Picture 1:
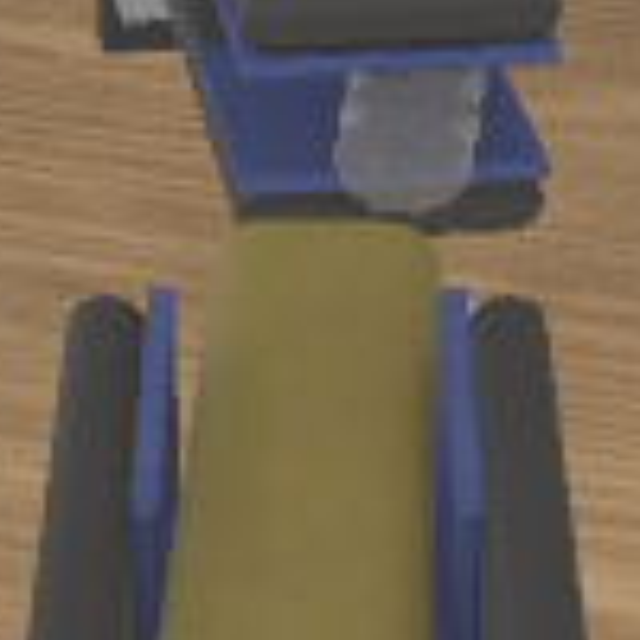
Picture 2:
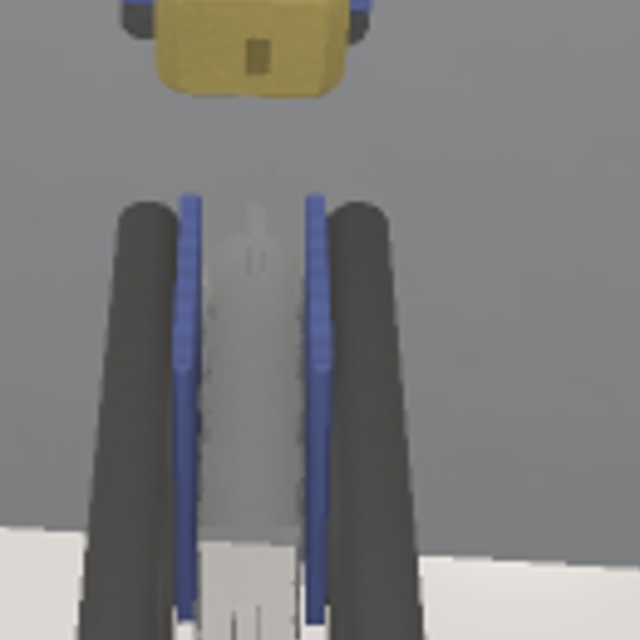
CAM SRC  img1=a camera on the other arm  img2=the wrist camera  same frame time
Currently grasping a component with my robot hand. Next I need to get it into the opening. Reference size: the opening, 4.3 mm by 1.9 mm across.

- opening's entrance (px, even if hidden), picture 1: (345, 325)
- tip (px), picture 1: (396, 203)
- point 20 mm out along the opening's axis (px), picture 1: (357, 174)
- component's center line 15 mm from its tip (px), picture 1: (413, 101)
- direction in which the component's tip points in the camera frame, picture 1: [-0.11, 0.59, -0.80]
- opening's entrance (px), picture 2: (257, 58)
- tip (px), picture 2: (256, 219)
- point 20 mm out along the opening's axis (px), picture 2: (255, 225)
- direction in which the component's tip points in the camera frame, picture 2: [0.02, -0.78, 0.62]
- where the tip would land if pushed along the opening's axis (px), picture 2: (258, 84)
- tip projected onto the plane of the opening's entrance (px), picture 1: (389, 329)

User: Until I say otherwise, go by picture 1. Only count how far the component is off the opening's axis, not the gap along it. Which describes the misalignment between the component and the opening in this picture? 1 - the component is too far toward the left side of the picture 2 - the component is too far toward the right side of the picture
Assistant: 2

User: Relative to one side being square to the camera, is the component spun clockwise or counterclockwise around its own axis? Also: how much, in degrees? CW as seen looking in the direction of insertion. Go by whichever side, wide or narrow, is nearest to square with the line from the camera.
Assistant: Can't tell exactly from this view: probably between 27° clockwise and 3° counterclockwise. A closer look or another angle would help.

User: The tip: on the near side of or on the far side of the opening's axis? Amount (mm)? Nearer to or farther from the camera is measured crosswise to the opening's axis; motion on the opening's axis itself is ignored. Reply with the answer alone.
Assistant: 0 mm

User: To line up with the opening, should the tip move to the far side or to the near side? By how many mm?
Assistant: 0 mm

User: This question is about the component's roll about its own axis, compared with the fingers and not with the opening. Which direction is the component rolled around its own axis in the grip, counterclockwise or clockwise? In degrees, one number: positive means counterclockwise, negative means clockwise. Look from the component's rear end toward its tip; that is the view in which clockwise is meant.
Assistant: 0

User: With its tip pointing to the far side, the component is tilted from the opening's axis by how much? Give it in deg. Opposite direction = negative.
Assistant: 1
